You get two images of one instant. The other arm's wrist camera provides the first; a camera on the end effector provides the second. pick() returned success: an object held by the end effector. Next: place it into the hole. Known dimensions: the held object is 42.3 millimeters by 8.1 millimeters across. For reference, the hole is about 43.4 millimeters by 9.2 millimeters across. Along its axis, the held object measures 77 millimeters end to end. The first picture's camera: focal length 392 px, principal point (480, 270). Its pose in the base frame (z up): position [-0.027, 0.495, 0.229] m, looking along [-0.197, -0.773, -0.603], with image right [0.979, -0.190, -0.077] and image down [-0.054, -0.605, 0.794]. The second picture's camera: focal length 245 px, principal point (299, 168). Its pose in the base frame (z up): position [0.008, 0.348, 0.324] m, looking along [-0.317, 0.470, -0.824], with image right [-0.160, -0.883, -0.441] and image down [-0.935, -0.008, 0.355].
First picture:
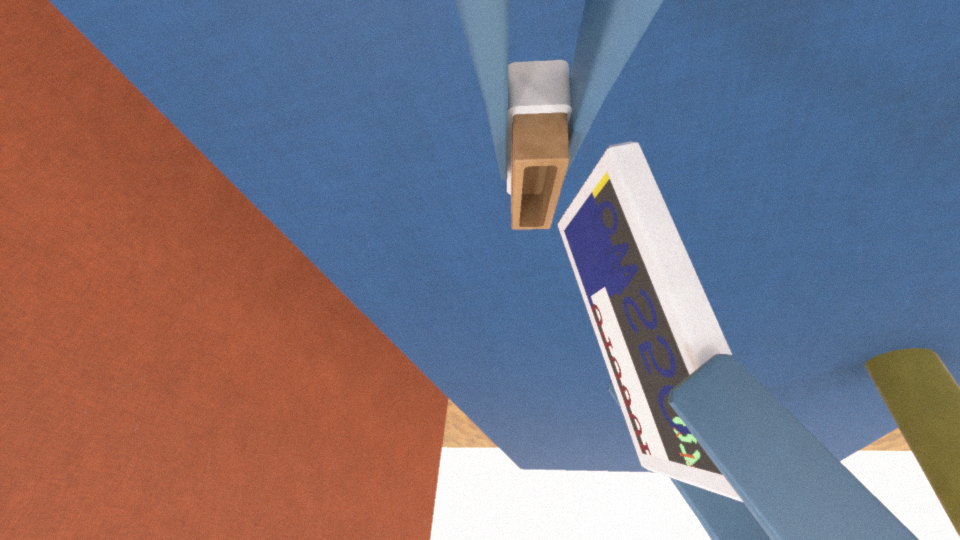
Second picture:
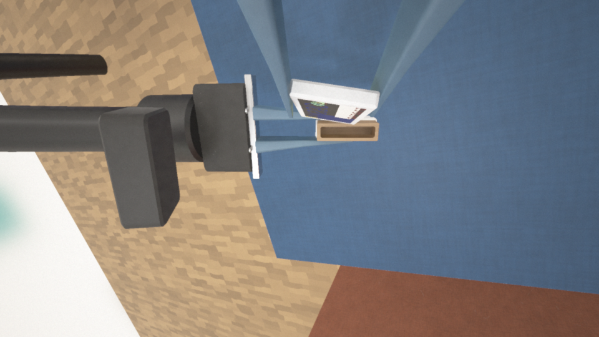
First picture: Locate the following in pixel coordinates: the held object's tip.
(589, 186)
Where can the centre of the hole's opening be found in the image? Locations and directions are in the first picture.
(535, 201)
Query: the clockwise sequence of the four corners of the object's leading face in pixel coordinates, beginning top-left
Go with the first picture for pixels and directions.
(609, 144), (630, 141), (575, 216), (560, 219)
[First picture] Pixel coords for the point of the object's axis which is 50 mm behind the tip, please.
(657, 364)
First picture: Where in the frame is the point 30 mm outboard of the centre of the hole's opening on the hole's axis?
(539, 292)
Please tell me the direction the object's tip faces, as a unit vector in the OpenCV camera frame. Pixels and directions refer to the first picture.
[-0.26, -0.93, 0.28]
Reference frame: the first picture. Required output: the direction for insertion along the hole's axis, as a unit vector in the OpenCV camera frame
[0.00, -0.96, 0.27]
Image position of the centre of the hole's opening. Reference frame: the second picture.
(347, 132)
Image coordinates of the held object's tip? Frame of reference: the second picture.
(328, 115)
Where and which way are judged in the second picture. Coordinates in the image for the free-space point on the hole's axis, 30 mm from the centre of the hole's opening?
(351, 140)
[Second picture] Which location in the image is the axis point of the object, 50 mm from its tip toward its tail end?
(331, 103)
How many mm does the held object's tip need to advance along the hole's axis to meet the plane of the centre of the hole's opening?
3 mm
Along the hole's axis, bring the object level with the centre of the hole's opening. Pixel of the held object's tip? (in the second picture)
(328, 114)
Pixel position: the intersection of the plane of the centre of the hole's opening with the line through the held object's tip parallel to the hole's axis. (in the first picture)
(588, 175)
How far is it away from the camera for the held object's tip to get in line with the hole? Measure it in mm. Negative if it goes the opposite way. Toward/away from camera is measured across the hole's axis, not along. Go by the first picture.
13
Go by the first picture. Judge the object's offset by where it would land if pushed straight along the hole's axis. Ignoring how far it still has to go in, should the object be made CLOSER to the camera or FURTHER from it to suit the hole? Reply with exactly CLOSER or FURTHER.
FURTHER
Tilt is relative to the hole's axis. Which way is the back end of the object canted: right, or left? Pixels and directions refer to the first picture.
It's canted right.
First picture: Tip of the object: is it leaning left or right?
Left.
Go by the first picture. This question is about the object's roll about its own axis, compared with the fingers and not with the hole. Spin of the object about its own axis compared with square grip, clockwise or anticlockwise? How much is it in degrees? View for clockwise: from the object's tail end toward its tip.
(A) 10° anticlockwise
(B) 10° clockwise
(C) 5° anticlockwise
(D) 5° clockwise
B
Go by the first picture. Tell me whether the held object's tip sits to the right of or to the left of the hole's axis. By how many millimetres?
Right, 16 mm
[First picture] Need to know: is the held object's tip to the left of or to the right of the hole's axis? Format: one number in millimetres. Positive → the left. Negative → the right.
-16
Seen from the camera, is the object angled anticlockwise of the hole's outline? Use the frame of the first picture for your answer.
No
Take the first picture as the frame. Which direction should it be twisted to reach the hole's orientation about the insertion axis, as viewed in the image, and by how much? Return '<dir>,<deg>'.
counterclockwise,9
